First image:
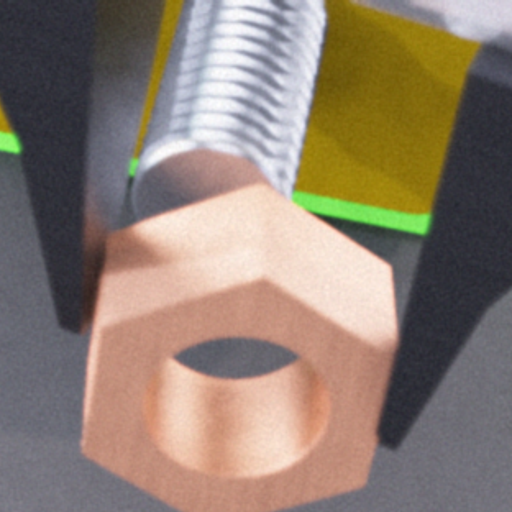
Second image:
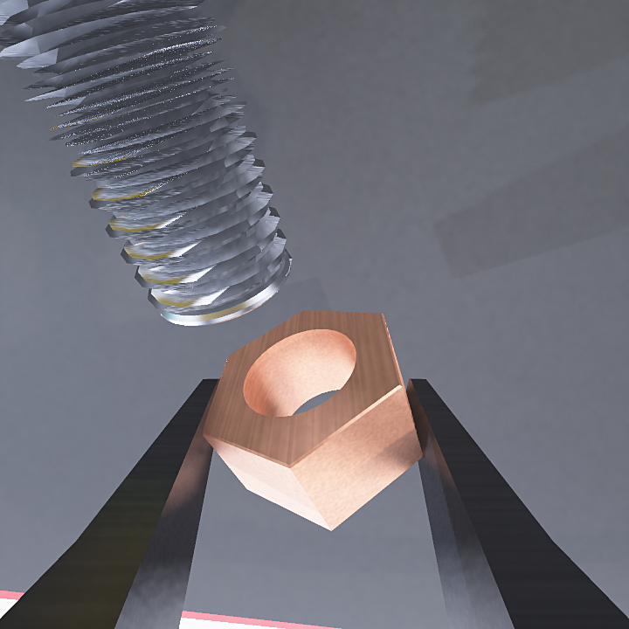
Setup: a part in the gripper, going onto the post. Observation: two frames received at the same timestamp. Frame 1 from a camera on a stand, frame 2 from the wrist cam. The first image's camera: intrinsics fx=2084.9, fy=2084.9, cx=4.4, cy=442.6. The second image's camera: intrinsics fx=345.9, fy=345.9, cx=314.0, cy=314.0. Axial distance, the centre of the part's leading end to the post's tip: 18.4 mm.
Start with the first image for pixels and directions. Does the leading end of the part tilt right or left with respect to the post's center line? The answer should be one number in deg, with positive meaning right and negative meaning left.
-8

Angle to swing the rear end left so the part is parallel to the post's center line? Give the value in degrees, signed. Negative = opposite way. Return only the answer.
8

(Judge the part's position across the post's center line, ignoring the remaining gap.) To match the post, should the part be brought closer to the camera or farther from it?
Farther

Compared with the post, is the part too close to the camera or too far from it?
Too close

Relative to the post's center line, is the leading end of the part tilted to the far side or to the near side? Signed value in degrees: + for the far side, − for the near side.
6

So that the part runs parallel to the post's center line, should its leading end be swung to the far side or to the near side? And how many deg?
6° to the near side
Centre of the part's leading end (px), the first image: (235, 313)
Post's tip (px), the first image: (208, 206)
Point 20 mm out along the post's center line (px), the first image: (181, 315)
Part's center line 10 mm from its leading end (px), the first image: (235, 368)
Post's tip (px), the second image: (226, 283)
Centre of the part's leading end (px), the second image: (298, 367)
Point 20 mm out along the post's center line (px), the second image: (267, 376)
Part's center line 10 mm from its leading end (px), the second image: (317, 406)
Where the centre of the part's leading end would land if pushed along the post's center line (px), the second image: (267, 278)
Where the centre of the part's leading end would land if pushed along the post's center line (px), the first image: (258, 212)
